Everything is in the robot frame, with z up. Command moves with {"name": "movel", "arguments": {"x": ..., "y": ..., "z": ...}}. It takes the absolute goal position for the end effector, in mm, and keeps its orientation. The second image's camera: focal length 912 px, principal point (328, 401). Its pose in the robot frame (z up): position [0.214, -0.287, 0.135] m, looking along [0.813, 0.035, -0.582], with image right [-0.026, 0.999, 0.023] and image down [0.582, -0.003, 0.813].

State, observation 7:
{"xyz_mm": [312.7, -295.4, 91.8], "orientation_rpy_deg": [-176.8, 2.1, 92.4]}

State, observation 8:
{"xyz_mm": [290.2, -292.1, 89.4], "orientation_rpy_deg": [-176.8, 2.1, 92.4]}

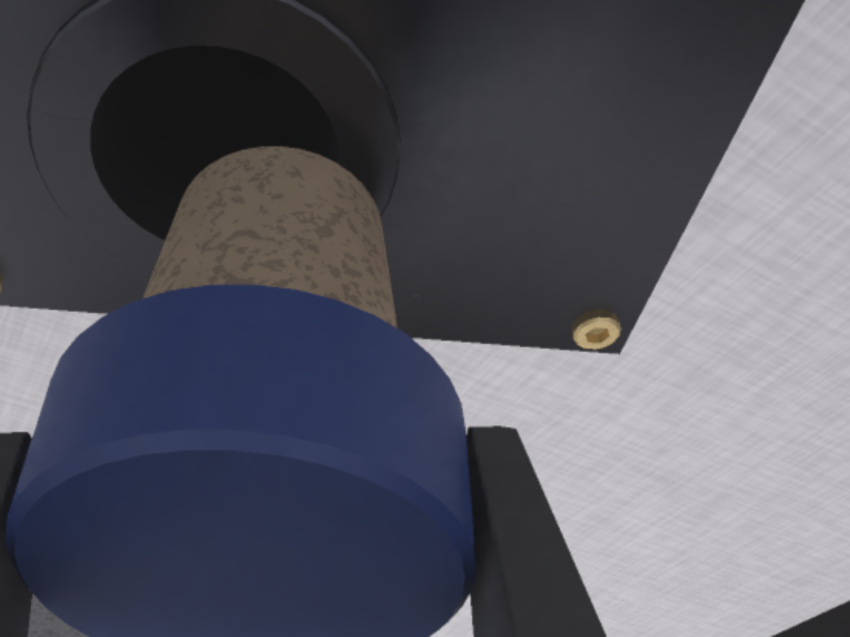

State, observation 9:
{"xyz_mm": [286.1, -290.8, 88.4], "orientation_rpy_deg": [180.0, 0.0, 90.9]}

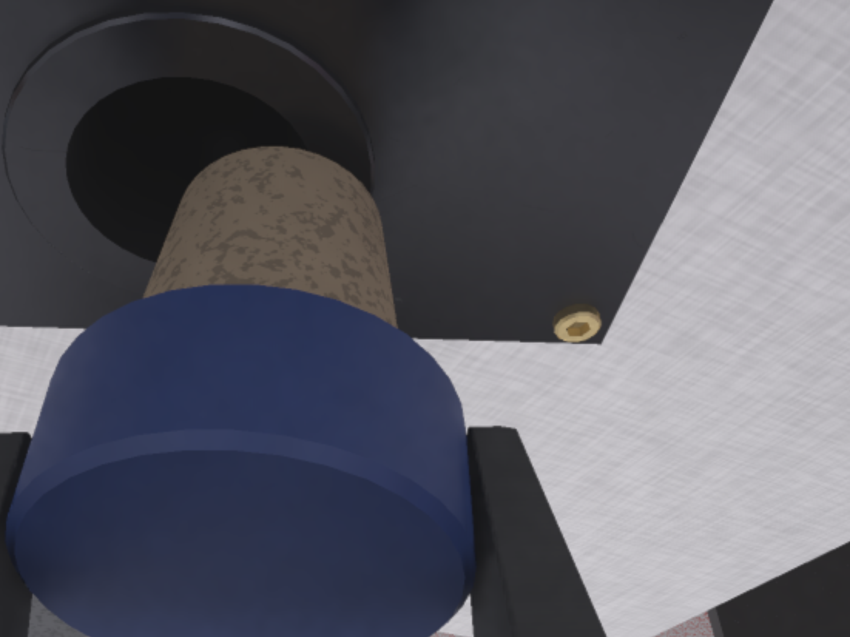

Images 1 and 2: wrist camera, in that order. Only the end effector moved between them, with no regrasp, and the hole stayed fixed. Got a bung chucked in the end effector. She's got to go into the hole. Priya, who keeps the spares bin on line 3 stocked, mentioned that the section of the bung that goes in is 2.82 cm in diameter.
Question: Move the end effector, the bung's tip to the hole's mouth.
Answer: {"name": "movel", "arguments": {"x": 281.9, "y": -300.9, "z": 84.5}}
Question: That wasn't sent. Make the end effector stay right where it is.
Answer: {"name": "movel", "arguments": {"x": 286.1, "y": -290.8, "z": 88.4}}
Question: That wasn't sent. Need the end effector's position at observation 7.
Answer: [312.7, -295.4, 91.8]
